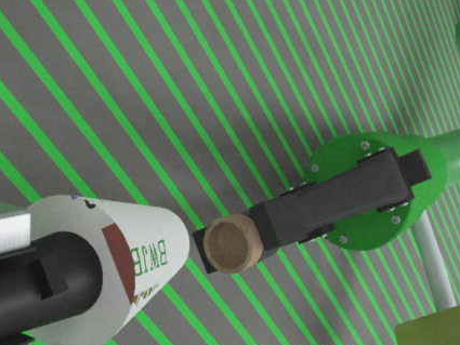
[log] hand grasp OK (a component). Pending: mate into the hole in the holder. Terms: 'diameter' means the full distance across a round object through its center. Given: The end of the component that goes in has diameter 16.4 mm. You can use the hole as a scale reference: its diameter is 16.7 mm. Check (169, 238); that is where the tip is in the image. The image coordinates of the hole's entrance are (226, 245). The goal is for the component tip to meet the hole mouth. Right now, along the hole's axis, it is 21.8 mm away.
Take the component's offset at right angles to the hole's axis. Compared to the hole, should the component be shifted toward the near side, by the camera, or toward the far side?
Toward the near side, 4.7 mm.
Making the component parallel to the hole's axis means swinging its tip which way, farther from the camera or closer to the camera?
closer
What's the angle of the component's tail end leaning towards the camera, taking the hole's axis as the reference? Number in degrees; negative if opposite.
+8.1
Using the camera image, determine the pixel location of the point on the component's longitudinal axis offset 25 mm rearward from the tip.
(122, 254)
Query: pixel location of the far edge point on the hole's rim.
(208, 252)
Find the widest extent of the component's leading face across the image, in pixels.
42
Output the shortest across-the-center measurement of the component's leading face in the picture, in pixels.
37
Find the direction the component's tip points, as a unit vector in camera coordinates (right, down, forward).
[0.26, -0.04, 0.96]
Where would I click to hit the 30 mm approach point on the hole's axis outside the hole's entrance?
(172, 267)
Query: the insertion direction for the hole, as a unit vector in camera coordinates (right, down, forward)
[0.39, -0.07, 0.92]
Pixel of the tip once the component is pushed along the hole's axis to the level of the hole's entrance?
(208, 225)
